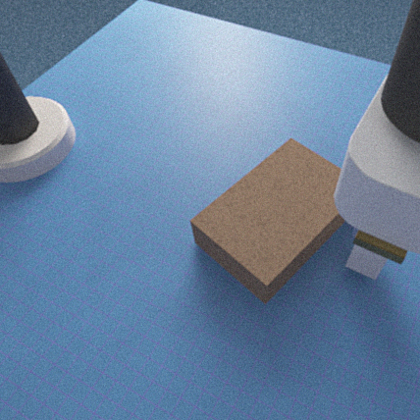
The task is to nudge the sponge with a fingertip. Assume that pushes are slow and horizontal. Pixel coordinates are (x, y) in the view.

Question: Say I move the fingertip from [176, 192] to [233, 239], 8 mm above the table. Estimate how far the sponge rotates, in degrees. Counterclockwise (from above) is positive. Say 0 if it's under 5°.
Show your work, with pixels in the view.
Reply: In the view, it goes mostly right.
The center of mass is at [279, 214]. Projected to the push's height, it's at [278, 219].
The push's line passes below the center of mass.
Pushing right, below the center of mass, turns it counterclockwise.
Answer: 24
